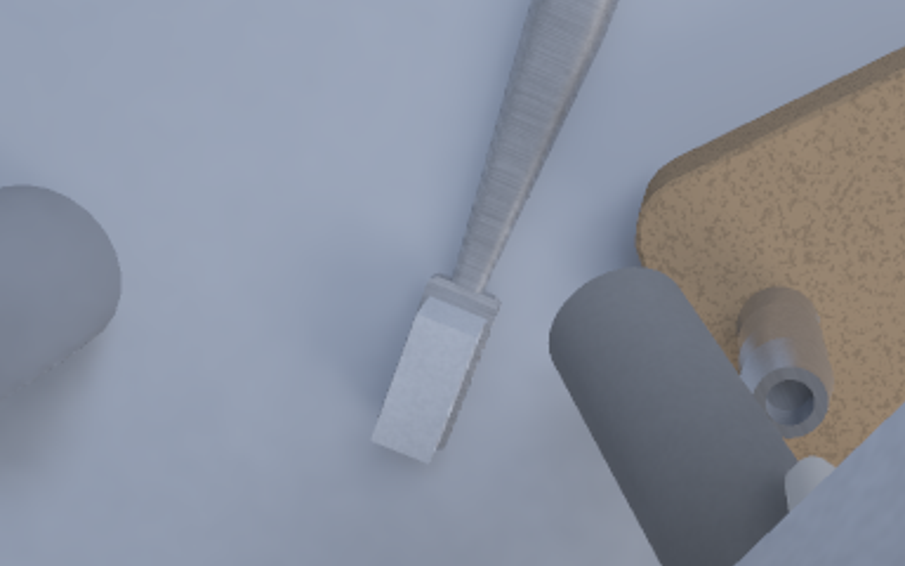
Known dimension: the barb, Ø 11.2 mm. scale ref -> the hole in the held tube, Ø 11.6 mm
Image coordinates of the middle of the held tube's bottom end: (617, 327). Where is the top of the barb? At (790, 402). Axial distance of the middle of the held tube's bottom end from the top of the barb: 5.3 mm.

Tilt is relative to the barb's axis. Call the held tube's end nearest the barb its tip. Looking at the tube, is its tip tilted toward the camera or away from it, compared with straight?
toward
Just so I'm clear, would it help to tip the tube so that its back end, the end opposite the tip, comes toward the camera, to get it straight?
Yes
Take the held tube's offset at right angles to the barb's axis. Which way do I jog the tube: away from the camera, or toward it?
away
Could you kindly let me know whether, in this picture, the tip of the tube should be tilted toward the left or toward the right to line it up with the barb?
The tip should be tilted toward the right.
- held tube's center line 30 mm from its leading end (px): (731, 515)
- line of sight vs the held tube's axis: 43°
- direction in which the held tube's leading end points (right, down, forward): [-0.36, -0.64, 0.68]
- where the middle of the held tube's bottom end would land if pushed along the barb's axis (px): (620, 313)
